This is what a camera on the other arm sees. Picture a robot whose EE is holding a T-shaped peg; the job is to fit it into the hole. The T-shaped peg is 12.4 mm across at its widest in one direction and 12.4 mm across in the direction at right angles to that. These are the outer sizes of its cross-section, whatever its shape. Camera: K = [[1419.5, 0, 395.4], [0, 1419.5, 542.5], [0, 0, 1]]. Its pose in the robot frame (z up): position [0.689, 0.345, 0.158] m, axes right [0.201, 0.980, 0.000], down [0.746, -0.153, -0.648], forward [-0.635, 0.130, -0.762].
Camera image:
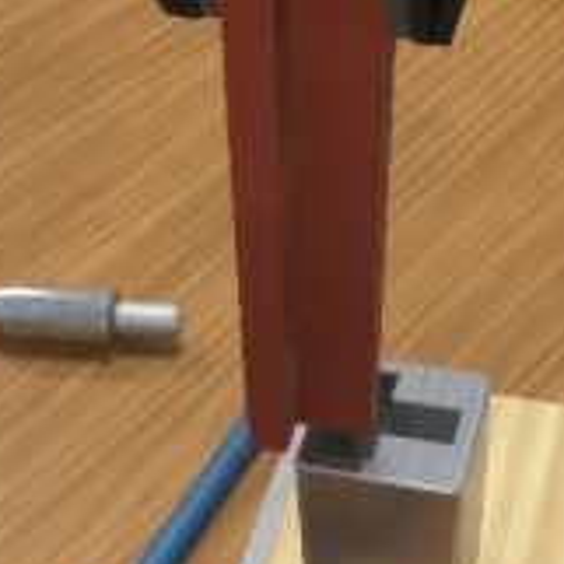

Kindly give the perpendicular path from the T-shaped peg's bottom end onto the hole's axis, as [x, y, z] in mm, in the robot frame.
[0.1, 8.6, 0.0]
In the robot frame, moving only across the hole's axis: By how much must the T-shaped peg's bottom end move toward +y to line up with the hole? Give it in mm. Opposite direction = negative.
8.6
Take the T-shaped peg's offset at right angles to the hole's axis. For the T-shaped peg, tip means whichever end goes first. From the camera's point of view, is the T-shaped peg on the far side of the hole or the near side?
The near side
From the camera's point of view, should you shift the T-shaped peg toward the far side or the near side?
The far side
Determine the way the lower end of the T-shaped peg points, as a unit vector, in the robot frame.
[-0.10, -0.02, -0.99]
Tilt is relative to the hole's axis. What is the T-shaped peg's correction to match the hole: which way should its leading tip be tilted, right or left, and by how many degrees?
Right, 2.3 degrees
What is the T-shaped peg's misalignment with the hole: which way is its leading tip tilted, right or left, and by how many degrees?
Left, 2.3 degrees
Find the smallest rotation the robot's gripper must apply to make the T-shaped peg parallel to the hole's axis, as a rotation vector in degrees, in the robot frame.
[1, -6, 0]
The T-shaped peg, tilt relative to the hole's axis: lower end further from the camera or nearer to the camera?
further
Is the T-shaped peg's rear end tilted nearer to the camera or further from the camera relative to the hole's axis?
nearer
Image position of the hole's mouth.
(395, 417)
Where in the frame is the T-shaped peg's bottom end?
(318, 414)
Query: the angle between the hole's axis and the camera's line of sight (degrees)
45.4 deg
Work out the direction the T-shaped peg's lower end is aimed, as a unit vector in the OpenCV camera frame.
[-0.04, 0.57, 0.82]
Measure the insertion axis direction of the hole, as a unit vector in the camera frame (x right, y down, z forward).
[0.00, 0.65, 0.76]
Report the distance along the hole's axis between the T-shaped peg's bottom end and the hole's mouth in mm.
2.2 mm
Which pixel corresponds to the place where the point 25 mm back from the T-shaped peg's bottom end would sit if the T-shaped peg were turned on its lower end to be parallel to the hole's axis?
(307, 228)
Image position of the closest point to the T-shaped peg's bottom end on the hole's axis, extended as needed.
(395, 403)
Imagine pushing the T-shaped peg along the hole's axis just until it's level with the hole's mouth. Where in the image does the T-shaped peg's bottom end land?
(319, 428)
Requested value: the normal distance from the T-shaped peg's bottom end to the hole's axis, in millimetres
8.6 mm
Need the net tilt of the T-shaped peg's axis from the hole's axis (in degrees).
5.8 deg
